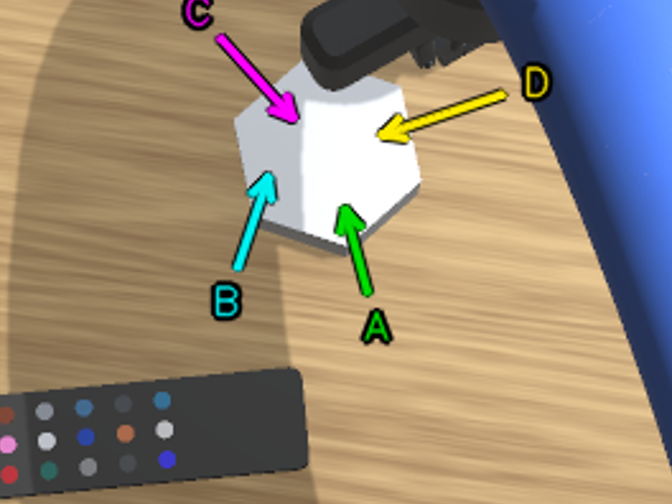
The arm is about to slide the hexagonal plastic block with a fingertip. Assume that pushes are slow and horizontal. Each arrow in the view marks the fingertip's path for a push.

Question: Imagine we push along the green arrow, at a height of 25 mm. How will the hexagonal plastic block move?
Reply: It slides along with almost no turn.
